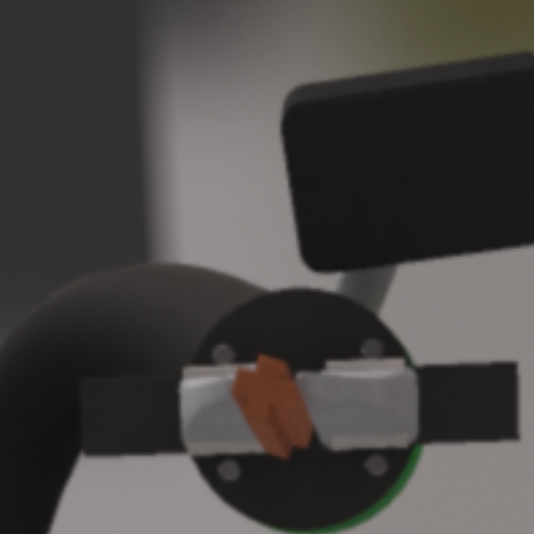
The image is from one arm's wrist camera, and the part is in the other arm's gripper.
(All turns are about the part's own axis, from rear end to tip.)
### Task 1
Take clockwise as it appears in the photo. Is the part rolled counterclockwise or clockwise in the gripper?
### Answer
Clockwise
